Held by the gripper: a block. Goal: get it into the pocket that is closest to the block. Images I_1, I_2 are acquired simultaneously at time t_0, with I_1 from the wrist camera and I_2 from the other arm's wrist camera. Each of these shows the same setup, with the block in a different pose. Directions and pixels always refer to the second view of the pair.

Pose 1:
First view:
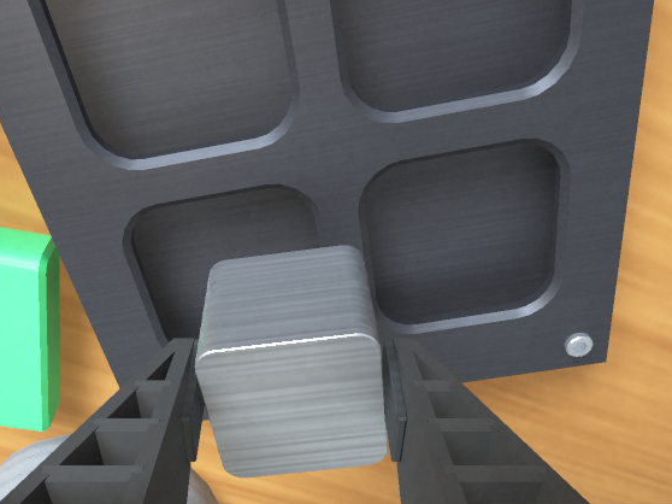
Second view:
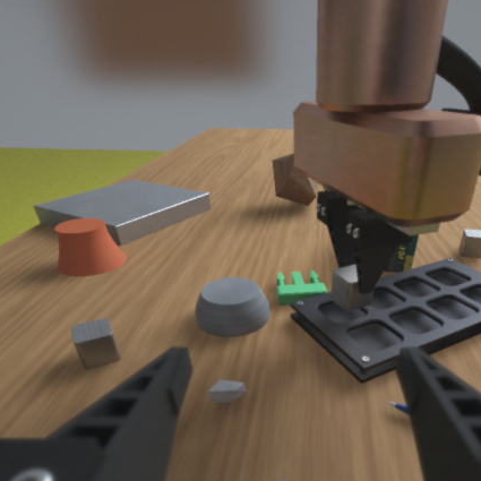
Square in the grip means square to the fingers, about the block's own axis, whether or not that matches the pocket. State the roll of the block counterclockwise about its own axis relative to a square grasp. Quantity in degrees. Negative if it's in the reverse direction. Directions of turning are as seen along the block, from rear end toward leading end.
7.7
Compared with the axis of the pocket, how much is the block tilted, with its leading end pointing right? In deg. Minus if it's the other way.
0.0
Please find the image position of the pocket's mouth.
(341, 308)

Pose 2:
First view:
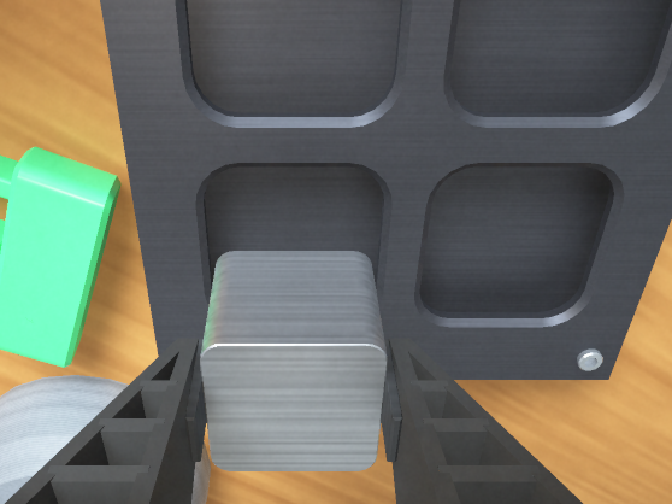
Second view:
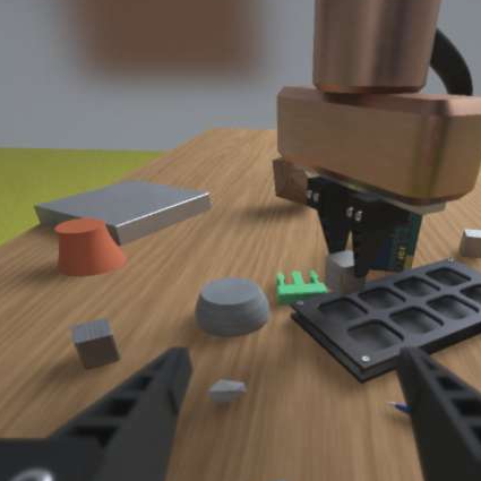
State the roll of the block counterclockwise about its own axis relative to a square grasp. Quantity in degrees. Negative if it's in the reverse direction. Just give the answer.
0.0
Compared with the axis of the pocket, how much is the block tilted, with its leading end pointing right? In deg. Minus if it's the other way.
0.0
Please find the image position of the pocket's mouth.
(341, 308)

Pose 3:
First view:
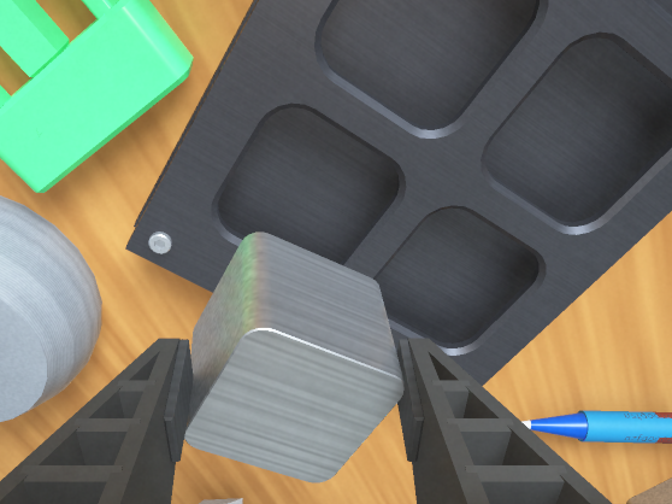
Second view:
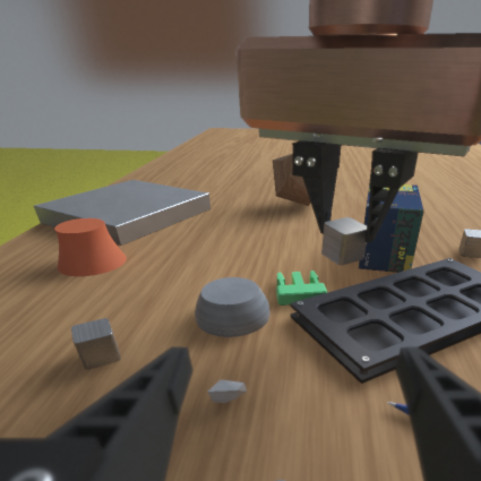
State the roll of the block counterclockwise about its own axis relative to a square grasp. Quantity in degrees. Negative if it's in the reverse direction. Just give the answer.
-28.2
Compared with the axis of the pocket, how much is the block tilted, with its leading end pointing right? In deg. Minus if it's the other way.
-2.4
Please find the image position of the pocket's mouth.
(341, 308)
